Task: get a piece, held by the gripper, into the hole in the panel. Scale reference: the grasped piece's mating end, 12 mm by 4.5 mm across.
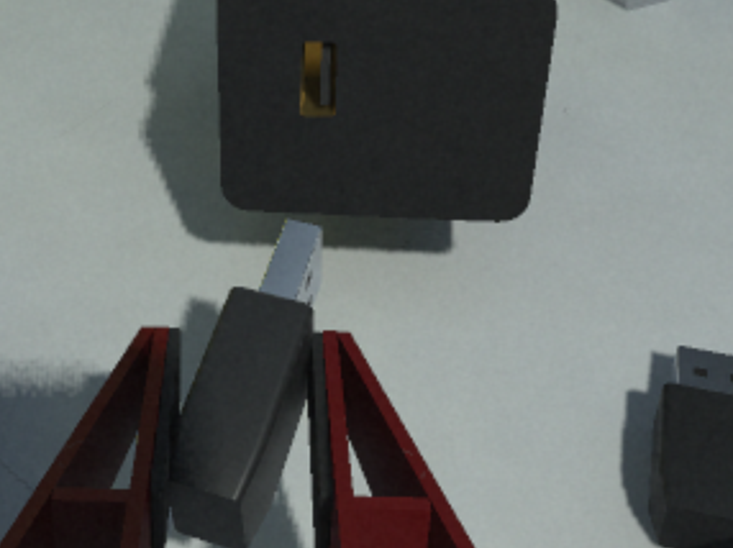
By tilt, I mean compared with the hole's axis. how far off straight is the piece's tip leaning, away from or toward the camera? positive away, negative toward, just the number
-18°
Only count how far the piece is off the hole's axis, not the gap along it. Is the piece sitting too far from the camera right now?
Yes
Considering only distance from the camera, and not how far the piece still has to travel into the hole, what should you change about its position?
Move it closer to the camera
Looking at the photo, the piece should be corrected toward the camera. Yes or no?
Yes
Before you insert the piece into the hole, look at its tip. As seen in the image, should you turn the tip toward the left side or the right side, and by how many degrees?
The left side, 13 degrees
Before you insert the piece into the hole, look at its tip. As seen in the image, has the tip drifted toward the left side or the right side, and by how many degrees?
The right side, 13 degrees
